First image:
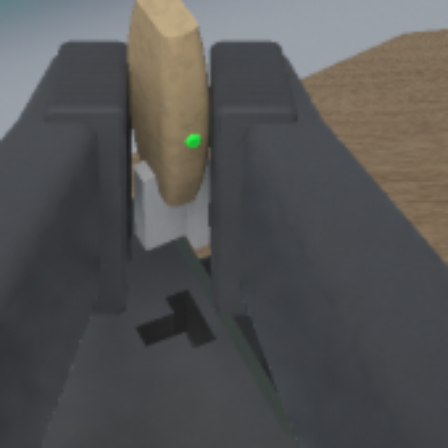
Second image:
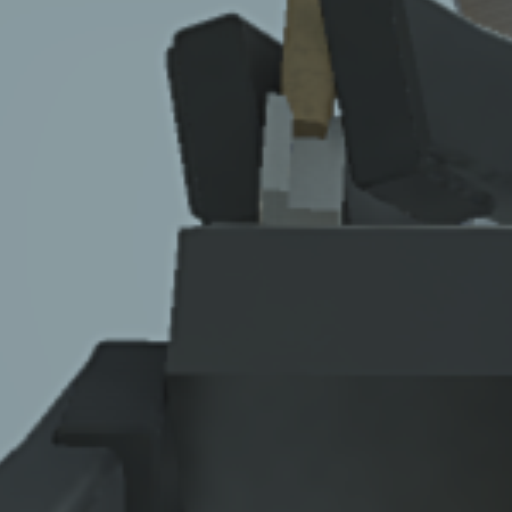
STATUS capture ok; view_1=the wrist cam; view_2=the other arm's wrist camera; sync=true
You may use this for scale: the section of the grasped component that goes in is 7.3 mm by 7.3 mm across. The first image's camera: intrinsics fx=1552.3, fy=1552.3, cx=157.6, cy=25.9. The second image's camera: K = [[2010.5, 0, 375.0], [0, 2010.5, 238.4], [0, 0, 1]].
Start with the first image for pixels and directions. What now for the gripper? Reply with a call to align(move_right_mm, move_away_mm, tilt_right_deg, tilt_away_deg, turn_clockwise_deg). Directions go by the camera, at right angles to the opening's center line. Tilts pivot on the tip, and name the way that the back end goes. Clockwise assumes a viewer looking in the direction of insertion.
align(0.1, 0.0, 1, 0, 3)
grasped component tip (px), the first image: (170, 231)
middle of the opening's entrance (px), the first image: (171, 325)
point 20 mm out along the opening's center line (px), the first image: (172, 214)
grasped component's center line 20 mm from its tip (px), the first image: (168, 104)
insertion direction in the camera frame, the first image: [0.00, 0.73, 0.69]
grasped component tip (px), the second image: (300, 217)
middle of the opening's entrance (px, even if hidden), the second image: (292, 371)
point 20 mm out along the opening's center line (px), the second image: (300, 193)
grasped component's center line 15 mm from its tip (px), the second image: (308, 96)
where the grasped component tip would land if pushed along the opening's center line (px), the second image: (294, 371)
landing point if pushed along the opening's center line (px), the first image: (170, 325)
